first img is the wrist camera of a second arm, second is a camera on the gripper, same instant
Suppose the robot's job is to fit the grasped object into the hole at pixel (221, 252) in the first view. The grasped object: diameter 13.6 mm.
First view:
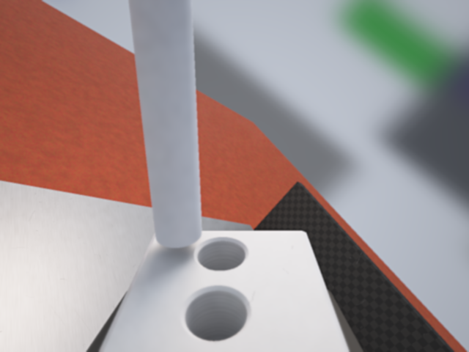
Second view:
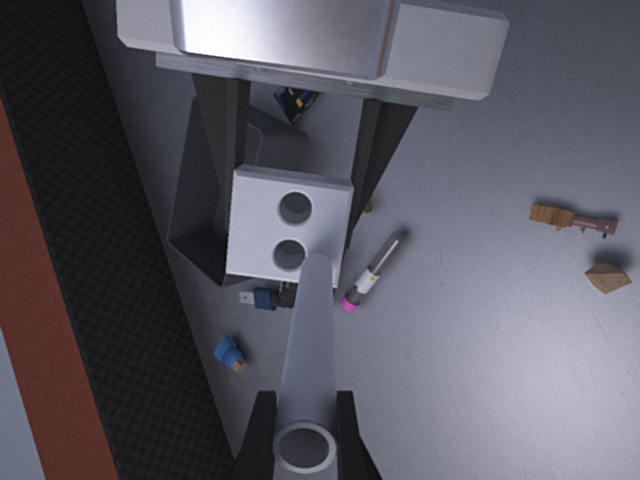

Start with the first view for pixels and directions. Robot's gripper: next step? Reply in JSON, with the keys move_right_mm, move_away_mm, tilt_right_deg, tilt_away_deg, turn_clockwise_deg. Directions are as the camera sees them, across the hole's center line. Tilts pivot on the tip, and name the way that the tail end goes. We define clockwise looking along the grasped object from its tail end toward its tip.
{"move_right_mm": 12.1, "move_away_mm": -4.5, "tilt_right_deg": -1, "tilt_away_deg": 0, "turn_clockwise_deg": 0}
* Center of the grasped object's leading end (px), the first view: (179, 234)
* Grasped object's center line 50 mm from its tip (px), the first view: (164, 52)
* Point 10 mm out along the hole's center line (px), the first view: (220, 223)
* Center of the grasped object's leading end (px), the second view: (316, 268)
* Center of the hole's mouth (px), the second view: (289, 255)
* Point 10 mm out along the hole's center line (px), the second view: (287, 263)
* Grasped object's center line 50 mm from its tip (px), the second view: (312, 324)
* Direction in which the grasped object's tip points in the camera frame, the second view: [0.02, -0.30, 0.95]
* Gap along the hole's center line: 4.7 mm
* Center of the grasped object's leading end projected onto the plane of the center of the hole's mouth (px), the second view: (316, 264)
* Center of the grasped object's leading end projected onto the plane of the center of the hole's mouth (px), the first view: (180, 247)
